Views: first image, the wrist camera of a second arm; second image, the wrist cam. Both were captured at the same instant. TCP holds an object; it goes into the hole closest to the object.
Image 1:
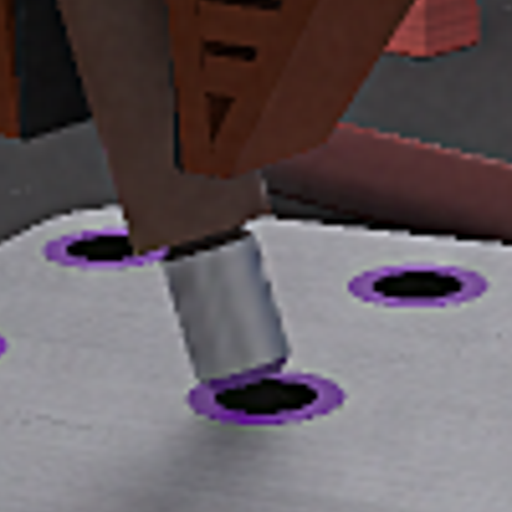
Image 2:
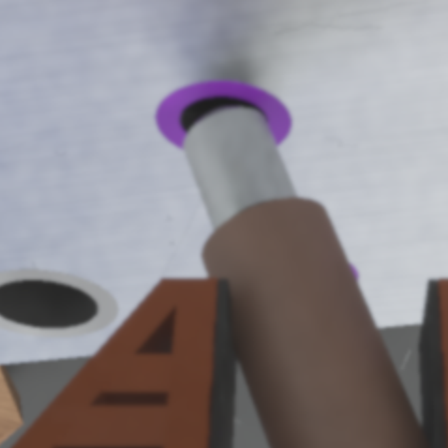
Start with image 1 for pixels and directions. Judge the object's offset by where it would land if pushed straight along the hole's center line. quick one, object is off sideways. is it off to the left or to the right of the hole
to the left
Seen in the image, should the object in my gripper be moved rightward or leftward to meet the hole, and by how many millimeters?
Rightward, 1.6 mm
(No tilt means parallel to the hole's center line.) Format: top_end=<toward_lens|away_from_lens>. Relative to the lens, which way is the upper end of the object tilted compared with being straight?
top_end=away_from_lens
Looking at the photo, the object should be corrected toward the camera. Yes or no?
No
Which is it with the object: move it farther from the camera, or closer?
Move it farther from the camera, 1.9 mm.
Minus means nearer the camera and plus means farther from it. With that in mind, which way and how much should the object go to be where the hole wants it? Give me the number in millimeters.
+1.9 mm
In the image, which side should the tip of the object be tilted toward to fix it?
Left
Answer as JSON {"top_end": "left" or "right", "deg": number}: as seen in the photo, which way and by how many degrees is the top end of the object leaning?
{"top_end": "left", "deg": 15}
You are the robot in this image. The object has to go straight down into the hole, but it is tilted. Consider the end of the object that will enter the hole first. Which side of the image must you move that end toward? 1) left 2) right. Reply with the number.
1
